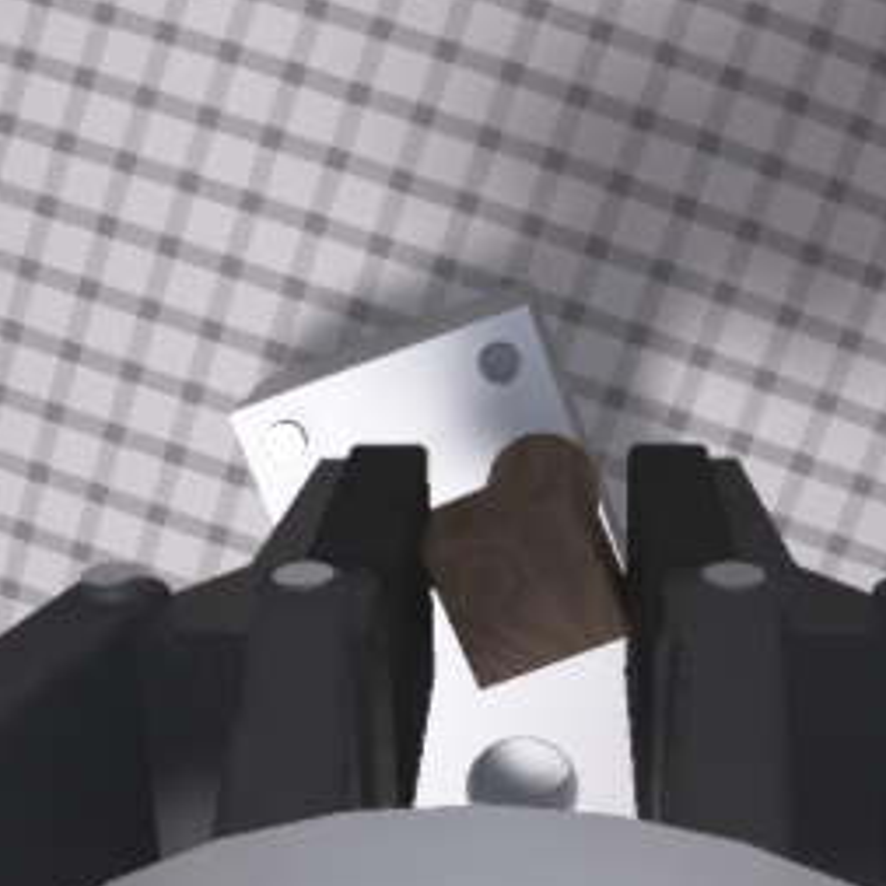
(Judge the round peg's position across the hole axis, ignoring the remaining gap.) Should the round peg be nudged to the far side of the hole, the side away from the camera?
Yes
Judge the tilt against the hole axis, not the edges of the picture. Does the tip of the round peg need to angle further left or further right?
Further left
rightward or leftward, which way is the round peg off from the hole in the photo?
rightward
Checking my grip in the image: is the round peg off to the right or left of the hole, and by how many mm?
Right, 1 mm
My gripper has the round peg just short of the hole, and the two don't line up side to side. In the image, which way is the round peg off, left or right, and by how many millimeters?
Right, 1 mm
